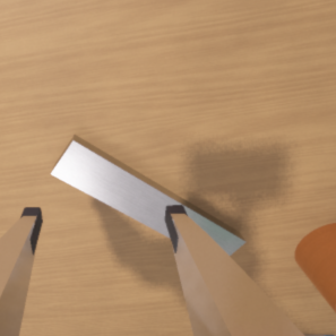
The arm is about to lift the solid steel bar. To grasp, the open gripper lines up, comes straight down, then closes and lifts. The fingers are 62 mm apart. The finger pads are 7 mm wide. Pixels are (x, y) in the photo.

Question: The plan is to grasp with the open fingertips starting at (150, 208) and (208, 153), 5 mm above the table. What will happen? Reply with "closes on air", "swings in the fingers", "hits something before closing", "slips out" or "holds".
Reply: hits something before closing
